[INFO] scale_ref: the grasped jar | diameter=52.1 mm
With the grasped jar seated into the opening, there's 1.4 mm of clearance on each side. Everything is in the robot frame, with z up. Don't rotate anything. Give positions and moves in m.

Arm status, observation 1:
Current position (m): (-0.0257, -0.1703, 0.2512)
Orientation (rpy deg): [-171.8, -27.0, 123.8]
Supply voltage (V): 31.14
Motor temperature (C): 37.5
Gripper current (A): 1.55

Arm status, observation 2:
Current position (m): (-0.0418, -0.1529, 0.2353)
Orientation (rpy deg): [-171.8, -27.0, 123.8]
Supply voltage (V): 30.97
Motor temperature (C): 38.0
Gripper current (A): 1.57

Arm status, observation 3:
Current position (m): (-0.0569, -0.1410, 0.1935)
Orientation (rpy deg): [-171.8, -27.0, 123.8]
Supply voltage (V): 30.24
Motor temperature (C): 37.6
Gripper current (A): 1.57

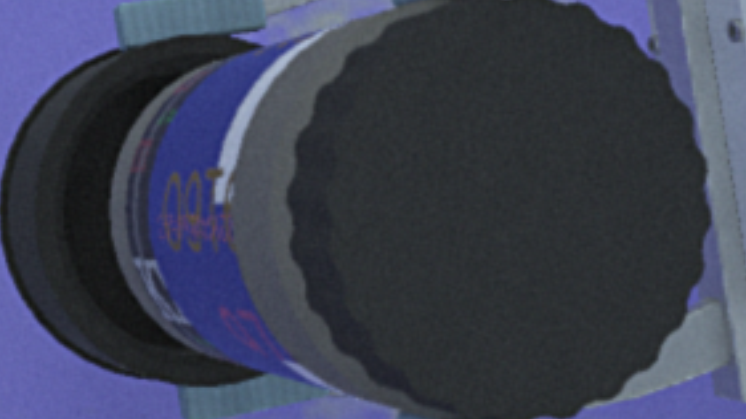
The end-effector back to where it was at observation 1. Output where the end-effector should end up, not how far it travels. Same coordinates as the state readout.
(-0.0257, -0.1703, 0.2512)
